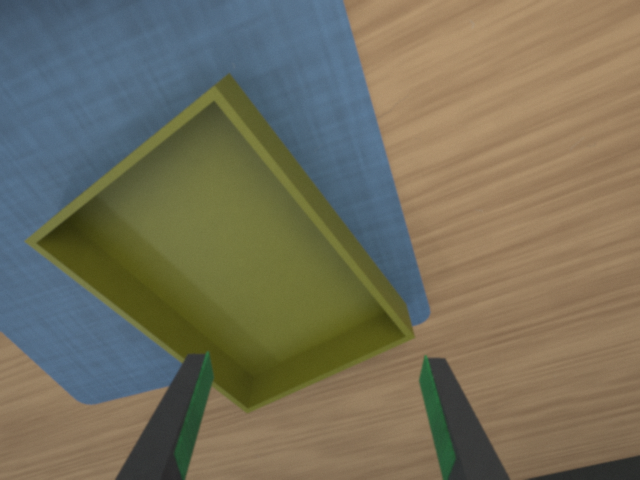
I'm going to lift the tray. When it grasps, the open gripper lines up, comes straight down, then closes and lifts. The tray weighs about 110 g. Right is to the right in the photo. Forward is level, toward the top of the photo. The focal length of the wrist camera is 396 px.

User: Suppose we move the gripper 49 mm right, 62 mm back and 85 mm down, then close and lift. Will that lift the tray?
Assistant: Yes.

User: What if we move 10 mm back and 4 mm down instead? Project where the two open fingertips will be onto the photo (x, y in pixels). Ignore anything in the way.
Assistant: (218, 374) and (415, 377)

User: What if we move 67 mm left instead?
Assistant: (19, 363) and (229, 366)
